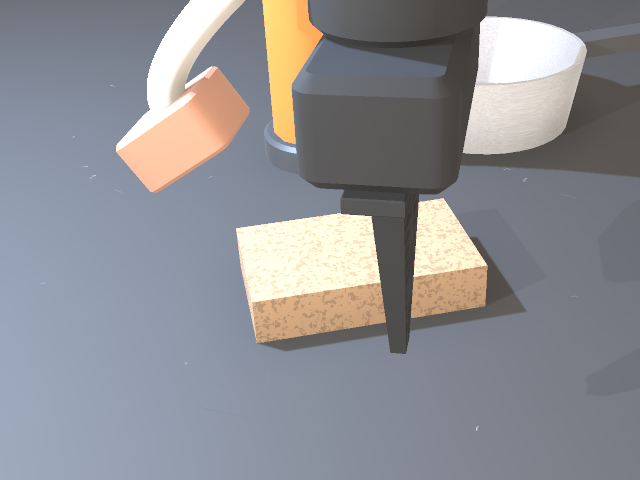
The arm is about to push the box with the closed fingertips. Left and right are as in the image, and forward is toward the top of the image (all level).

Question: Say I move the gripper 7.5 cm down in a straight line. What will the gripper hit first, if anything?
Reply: The table
